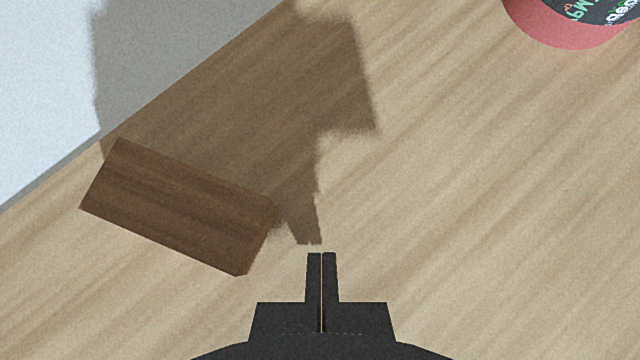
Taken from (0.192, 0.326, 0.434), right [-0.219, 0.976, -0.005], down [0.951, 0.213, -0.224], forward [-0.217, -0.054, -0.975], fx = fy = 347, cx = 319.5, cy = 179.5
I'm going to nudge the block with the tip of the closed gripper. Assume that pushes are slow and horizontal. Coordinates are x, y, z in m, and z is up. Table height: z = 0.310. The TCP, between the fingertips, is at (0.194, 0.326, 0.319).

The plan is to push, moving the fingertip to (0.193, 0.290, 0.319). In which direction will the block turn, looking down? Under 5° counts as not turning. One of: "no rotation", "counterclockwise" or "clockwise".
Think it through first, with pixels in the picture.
The push goes from (321, 265) to (215, 237).
In the picture, it goes mostly left.
The center of mass is at (187, 208).
The push's line passes below the center of mass.
Pushing left, below the center of mass, turns it clockwise.
Answer: clockwise
